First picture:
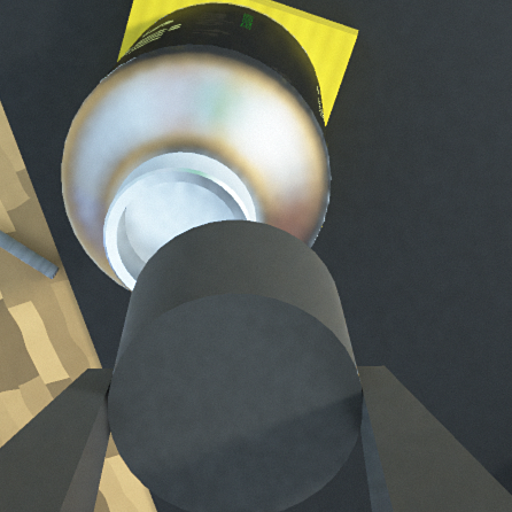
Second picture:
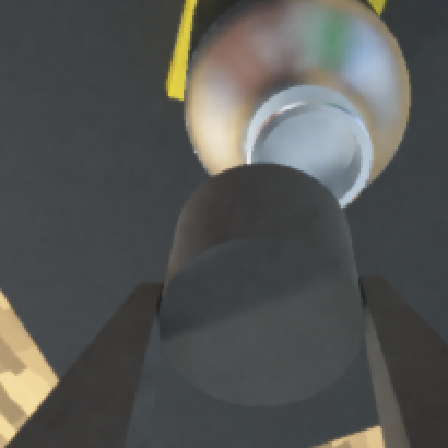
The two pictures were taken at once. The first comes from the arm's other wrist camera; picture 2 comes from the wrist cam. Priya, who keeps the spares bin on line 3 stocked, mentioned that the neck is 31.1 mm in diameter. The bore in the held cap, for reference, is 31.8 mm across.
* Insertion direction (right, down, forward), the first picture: [0.01, -0.34, 0.94]
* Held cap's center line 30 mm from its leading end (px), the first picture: (236, 408)
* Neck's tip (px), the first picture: (178, 241)
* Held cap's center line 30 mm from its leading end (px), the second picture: (261, 326)
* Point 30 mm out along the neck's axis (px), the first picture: (160, 300)
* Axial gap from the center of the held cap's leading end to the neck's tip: 39.1 mm
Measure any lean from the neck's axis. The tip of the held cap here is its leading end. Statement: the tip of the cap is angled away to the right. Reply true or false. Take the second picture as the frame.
true
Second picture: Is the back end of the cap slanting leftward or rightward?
It slants leftward.
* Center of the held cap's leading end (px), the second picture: (262, 243)
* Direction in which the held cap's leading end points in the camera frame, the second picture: [0.02, -0.56, 0.83]
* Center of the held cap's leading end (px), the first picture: (235, 319)
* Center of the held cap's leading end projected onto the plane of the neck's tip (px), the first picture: (245, 239)
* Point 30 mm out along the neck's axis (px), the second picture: (324, 218)
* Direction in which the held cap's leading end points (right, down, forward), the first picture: [-0.04, -0.34, 0.94]
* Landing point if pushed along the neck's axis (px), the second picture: (255, 167)
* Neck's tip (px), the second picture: (310, 163)
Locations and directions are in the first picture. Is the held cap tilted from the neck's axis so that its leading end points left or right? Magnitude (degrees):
Left, 3.1°
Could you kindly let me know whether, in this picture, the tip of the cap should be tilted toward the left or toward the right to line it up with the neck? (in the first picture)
The tip should be tilted toward the right.
